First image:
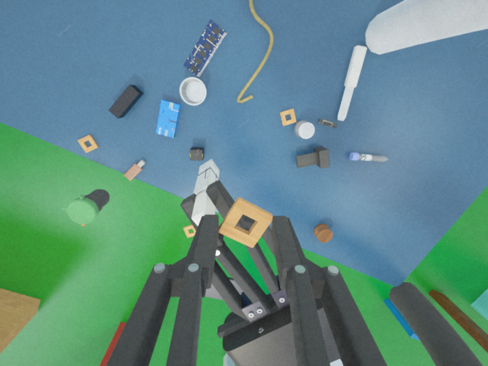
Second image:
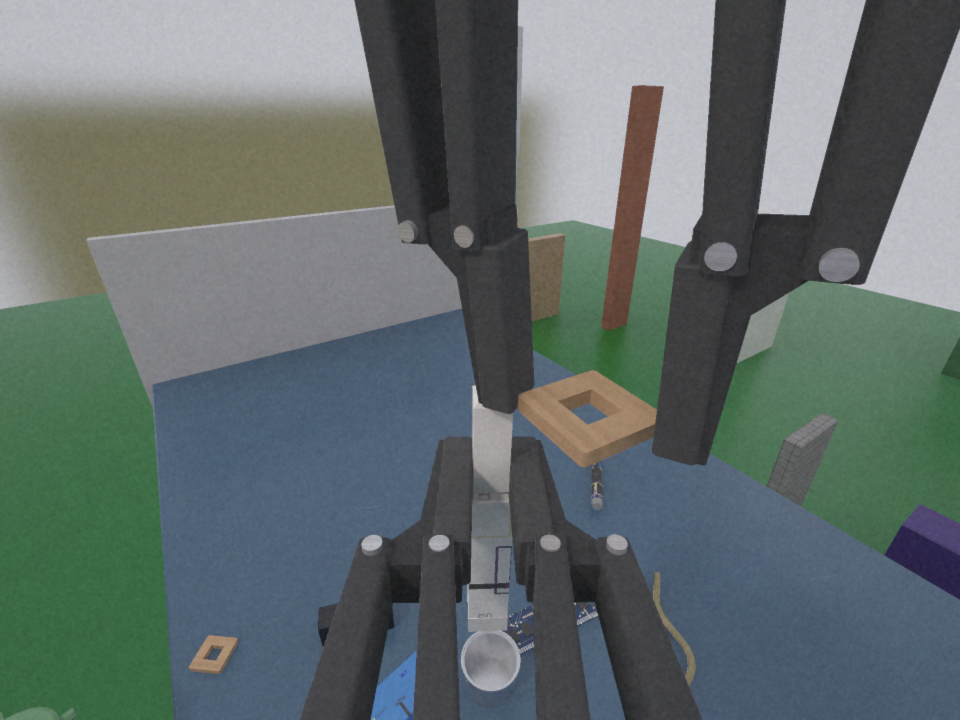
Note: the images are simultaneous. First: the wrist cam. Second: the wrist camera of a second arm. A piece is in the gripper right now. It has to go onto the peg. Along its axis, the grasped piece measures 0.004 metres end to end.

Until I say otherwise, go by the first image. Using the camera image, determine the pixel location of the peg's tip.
x=202, y=221
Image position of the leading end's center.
x=245, y=221
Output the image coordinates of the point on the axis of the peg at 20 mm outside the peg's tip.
x=200, y=241
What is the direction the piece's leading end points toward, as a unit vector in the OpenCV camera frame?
[-0.08, -0.34, 0.94]
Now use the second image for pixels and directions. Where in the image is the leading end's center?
x=587, y=420
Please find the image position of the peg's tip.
x=492, y=390
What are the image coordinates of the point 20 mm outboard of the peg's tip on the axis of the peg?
x=494, y=325
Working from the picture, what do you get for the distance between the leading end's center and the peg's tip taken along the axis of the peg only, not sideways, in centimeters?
0.08 cm
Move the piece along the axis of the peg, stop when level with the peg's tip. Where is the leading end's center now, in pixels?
x=587, y=423
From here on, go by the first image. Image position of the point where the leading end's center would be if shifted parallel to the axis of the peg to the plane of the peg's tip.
x=245, y=220
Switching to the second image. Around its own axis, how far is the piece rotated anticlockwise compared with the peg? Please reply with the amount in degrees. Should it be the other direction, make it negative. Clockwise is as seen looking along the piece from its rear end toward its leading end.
+27
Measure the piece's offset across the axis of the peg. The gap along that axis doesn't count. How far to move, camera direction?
10.0 mm away from the camera.
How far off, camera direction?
10.0 mm too close to the camera.
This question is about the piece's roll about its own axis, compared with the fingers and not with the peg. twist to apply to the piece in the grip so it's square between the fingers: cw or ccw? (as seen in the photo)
ccw
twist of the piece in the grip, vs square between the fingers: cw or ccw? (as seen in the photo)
cw
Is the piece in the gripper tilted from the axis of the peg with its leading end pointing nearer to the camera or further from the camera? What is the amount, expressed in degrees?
nearer, 2°
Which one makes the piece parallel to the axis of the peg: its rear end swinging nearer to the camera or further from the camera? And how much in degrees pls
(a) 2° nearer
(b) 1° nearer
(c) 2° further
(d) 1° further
a
